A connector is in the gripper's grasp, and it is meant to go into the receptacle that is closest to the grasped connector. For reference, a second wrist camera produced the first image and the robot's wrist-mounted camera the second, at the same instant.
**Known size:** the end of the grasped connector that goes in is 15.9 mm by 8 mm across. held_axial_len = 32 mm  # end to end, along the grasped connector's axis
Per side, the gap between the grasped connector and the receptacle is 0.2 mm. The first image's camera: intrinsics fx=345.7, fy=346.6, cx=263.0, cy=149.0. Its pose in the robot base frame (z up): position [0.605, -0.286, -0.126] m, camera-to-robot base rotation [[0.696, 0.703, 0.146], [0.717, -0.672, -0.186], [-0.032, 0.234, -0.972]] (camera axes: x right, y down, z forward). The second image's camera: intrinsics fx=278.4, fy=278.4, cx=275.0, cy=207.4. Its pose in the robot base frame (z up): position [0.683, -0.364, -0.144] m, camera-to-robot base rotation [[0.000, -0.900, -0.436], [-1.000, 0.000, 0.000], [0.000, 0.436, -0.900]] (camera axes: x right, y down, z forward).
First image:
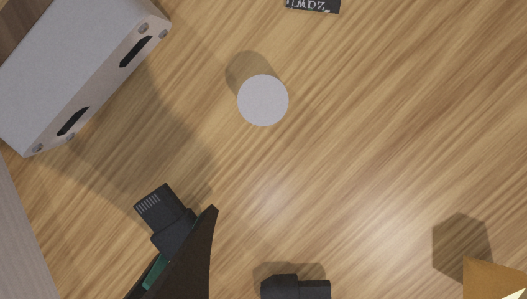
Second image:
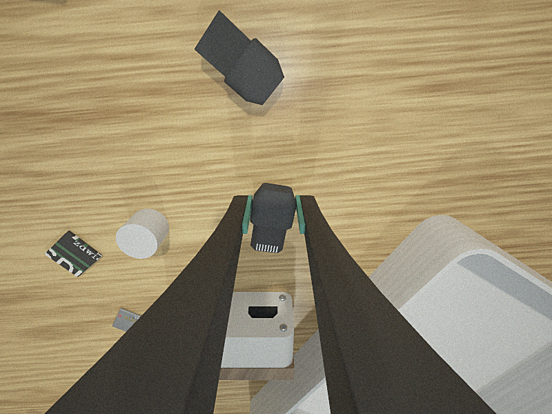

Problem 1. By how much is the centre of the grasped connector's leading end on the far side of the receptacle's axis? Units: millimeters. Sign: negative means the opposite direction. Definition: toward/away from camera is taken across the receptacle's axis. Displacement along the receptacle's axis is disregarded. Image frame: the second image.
2.2
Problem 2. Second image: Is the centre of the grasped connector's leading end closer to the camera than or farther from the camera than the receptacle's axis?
Farther
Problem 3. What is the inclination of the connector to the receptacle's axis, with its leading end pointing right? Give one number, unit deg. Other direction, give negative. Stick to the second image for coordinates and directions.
-9.4
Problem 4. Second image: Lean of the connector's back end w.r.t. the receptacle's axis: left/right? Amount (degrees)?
Right, 9.4°
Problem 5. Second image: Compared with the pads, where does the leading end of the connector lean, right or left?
Left
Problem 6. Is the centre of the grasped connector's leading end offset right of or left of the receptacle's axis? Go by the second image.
Right
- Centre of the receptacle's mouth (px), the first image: (71,121)
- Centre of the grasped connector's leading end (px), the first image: (148,195)
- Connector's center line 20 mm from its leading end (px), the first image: (177,232)
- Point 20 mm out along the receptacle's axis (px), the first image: (110,157)
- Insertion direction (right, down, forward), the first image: [-0.70, -0.70, -0.15]
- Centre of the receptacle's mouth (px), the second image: (262,312)
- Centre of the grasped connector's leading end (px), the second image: (266,247)
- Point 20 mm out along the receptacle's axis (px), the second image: (262,283)
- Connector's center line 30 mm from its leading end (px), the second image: (276,191)
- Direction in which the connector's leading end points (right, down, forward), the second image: [-0.16, 0.89, 0.43]
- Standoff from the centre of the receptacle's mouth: 40.8 mm
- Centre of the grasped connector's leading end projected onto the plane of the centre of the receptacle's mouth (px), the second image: (267,308)
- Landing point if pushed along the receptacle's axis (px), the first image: (71,125)
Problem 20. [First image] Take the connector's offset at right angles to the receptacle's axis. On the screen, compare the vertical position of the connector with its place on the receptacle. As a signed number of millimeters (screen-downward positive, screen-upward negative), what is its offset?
+1.0 mm
